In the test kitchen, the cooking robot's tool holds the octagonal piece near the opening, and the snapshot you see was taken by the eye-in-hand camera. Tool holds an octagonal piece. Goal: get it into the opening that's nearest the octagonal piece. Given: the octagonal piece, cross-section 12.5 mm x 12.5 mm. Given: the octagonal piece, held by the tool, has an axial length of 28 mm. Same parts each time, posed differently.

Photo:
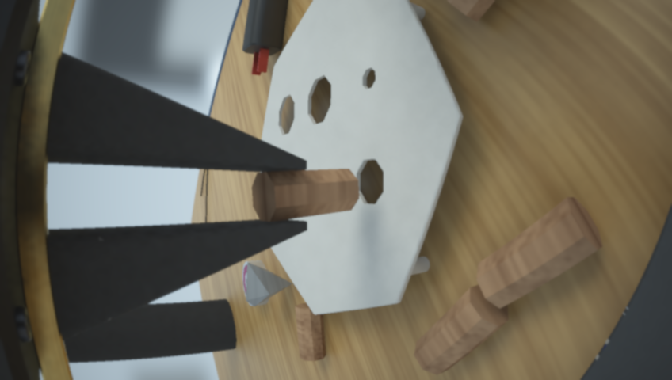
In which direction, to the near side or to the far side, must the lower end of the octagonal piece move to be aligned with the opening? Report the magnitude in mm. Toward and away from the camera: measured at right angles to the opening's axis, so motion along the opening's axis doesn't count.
1.2 mm to the far side
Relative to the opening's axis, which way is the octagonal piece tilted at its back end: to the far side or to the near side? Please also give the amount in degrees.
9 degrees to the near side
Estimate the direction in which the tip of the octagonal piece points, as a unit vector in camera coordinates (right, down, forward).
[0.76, -0.07, 0.65]

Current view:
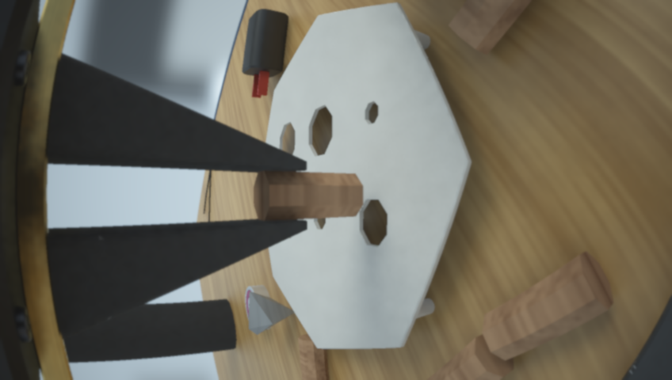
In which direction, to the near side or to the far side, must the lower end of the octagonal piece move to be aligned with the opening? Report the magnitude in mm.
0.7 mm to the far side
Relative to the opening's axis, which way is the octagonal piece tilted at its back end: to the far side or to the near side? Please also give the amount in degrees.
1 degree to the near side
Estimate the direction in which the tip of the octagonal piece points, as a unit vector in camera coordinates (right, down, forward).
[0.85, 0.00, 0.52]

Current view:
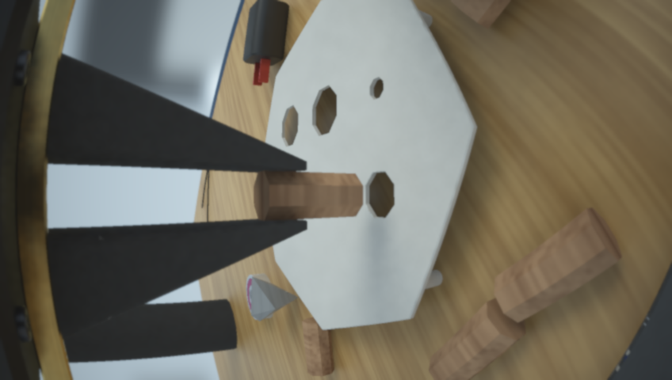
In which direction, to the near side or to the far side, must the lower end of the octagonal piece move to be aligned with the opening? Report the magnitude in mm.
0.0 mm
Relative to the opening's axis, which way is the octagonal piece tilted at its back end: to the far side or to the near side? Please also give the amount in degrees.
0 degrees
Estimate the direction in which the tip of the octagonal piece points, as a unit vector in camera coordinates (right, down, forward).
[0.85, 0.00, 0.52]
